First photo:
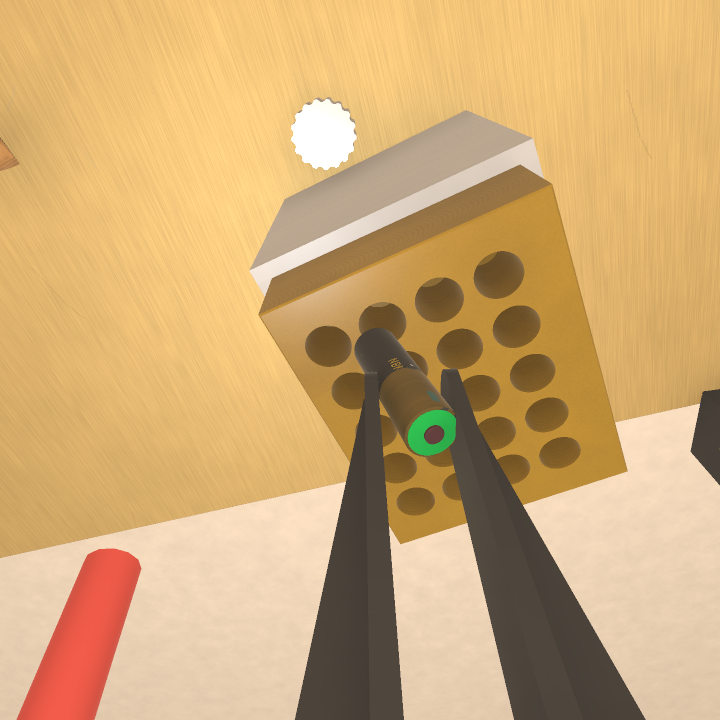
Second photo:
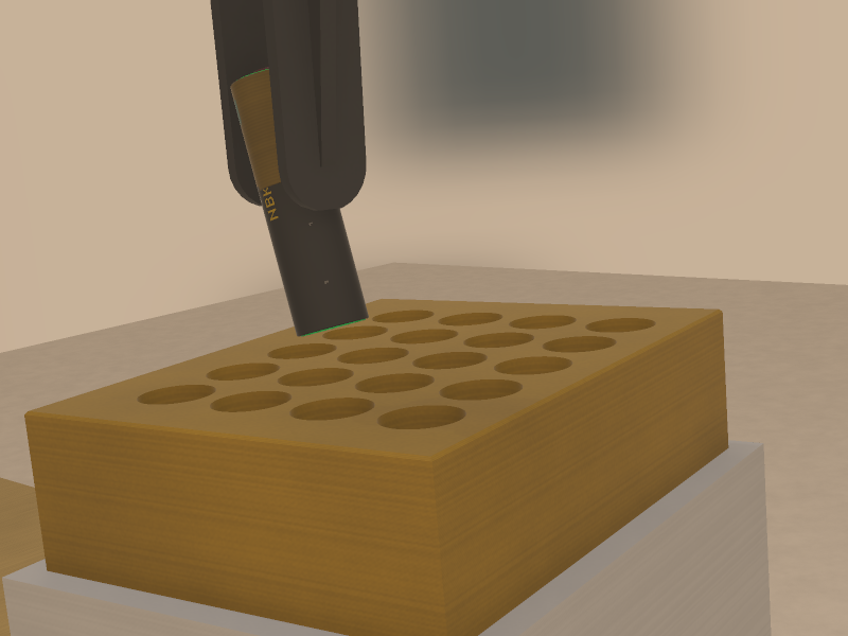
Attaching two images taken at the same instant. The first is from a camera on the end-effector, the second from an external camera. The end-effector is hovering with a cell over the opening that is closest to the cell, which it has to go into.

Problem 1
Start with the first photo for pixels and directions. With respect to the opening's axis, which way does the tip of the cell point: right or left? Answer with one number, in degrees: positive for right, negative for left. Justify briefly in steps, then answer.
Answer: Tip at x=375, y=347
50 mm back along its center line: x=433, y=433
If it were straight, that would be at x=383, y=447
The difference has a component of 51.2 px right
At about 4.18 px/mm, that's 51.2 / 4.18 = 12.2 mm
Its back end leans asin(12.2 / 50) = 14° that way, so its tip points left
Answer: -14
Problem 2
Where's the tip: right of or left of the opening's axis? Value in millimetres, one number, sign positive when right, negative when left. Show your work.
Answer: Tip at x=375, y=347, opening at x=382, y=324
Gap along the axis ≈ 16.4 mm
Pushed straight in, it lands at x=373, y=325
Its miss has a component of 9.2 px left
Scale that way ≈ 2.85 px/mm
Offset = 9.2 / 2.85 = 3.2 mm
Answer: -3.2
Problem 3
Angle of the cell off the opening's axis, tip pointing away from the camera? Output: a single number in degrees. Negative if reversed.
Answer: 2
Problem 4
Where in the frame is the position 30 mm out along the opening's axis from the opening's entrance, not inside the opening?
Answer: x=387, y=368
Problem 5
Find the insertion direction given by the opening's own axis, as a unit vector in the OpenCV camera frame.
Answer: [-0.01, -0.50, 0.87]
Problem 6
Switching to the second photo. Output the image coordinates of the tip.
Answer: x=333, y=328
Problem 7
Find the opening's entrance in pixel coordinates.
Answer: x=332, y=408
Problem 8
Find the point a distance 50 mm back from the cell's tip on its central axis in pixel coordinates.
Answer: x=266, y=76
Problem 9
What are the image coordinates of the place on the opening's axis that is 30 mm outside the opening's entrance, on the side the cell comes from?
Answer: x=317, y=257
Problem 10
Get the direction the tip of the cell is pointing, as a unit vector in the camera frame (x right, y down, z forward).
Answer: [0.26, 0.97, 0.00]
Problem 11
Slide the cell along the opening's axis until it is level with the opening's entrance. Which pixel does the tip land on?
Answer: x=341, y=411
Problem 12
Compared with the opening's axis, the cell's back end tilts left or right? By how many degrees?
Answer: Left, 9°
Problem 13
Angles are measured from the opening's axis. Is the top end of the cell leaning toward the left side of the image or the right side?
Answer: Left side
